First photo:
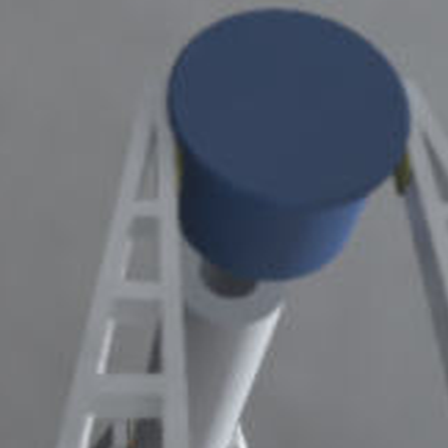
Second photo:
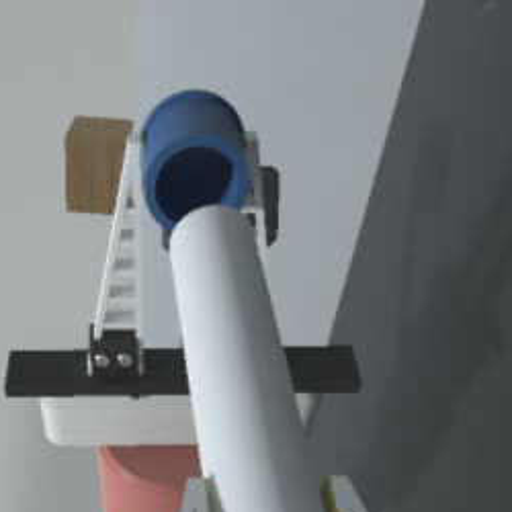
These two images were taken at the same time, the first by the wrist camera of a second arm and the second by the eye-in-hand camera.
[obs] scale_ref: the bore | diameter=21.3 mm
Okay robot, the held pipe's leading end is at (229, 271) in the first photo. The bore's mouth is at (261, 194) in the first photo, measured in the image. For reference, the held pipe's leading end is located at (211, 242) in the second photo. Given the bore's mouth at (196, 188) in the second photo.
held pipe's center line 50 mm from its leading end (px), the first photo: (189, 403)
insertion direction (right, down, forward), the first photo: [-0.01, -0.60, -0.80]
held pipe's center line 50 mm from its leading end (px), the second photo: (244, 407)
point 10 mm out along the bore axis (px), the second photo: (198, 207)
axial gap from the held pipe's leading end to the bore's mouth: 25.0 mm
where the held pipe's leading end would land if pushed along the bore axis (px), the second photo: (204, 191)
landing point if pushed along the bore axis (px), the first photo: (247, 199)
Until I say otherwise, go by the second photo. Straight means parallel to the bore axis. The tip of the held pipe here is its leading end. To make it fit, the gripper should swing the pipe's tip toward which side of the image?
Right
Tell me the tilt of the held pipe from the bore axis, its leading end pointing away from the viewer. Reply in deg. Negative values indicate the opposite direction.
-9
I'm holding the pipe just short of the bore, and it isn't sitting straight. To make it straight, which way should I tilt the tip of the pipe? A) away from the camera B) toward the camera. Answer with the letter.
A
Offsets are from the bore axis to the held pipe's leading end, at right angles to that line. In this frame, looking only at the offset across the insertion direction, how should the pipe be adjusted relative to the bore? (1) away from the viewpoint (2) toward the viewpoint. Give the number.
2
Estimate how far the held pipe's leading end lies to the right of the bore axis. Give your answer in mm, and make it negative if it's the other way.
+1.9
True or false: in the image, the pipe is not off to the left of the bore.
True
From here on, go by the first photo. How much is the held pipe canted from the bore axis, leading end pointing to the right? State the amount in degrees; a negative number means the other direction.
+1
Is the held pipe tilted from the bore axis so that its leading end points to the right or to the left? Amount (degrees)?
right, 1°
